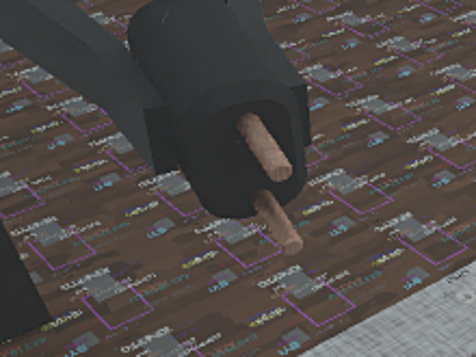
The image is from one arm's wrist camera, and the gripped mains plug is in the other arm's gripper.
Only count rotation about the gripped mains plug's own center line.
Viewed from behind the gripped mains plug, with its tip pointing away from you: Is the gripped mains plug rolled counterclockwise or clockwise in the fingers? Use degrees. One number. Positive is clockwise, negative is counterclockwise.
+4

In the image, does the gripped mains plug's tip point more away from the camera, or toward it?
Toward
